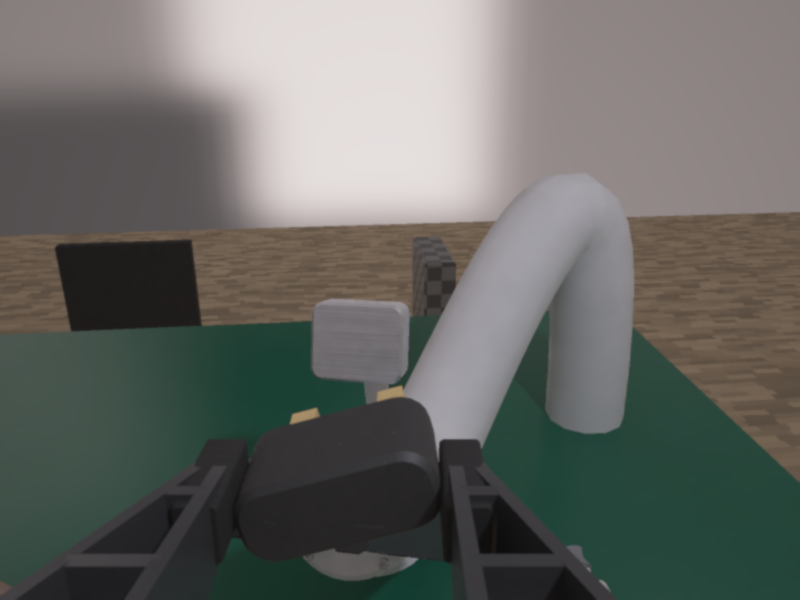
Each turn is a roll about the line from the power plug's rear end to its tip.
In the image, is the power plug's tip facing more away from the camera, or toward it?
away
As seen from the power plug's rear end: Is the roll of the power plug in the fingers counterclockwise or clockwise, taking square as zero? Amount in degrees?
15.4° counterclockwise
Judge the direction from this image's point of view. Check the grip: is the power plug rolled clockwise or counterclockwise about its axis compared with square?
counterclockwise
